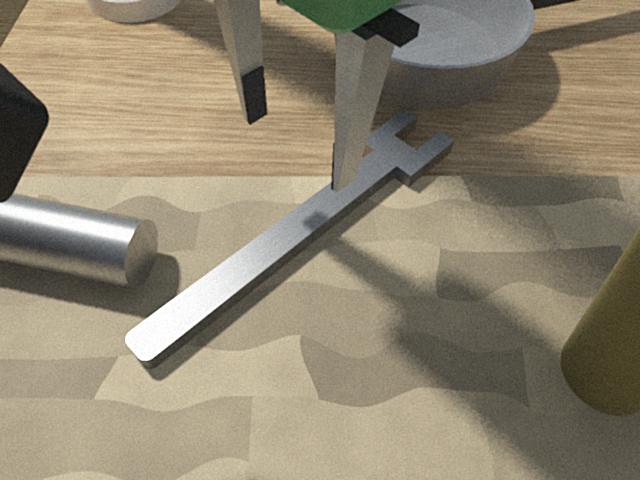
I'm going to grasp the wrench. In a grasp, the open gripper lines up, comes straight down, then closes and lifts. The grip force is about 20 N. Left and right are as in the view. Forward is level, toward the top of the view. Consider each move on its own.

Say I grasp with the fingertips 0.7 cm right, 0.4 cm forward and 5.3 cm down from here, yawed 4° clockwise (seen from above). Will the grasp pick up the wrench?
No.

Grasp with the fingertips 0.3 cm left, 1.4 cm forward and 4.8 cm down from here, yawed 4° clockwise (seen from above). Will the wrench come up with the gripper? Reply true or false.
false

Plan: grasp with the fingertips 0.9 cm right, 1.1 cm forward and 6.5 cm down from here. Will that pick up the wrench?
Yes.

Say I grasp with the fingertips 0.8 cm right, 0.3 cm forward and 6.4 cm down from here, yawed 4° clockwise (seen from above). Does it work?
Yes

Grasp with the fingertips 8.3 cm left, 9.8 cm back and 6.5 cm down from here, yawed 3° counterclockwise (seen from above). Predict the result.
It swings in the fingers, since they grip too far from its center of mass.

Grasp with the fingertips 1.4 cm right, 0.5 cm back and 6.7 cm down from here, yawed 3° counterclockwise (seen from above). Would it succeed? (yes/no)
yes

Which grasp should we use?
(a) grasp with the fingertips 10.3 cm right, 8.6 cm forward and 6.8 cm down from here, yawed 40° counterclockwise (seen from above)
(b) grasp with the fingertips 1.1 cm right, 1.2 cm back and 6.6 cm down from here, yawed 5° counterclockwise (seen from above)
(b)

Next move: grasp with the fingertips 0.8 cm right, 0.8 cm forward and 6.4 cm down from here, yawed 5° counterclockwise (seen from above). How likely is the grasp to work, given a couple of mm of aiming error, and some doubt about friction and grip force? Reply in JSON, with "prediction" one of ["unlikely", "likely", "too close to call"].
{"prediction": "likely"}

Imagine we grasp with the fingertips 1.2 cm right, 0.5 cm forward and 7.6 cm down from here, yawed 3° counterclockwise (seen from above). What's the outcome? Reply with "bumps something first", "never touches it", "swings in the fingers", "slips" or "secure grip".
bumps something first

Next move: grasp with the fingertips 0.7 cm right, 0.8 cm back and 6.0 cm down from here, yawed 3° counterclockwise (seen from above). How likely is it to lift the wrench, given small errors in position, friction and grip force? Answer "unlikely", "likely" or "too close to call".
too close to call
